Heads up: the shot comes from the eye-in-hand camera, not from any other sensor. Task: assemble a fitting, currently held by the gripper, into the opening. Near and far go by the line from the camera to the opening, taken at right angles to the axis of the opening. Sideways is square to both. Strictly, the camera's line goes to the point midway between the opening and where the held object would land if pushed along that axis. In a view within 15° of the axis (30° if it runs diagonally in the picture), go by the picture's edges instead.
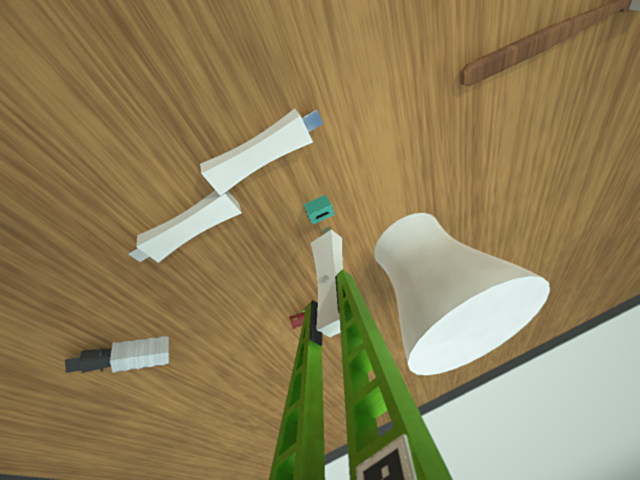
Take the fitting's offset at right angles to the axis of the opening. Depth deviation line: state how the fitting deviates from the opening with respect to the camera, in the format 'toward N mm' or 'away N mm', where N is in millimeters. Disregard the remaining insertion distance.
away 2.8 mm
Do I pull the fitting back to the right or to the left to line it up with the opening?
right
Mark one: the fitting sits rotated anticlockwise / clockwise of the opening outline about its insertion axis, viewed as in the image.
anticlockwise
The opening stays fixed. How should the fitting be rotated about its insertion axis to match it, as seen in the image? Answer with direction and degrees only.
clockwise 25.4 degrees
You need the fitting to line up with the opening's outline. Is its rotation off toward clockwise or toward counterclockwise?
It's off toward counterclockwise.
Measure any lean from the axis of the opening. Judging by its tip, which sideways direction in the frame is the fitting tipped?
Right
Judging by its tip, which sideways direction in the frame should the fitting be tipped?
Left
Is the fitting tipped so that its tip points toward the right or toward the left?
Its tip points toward the right.
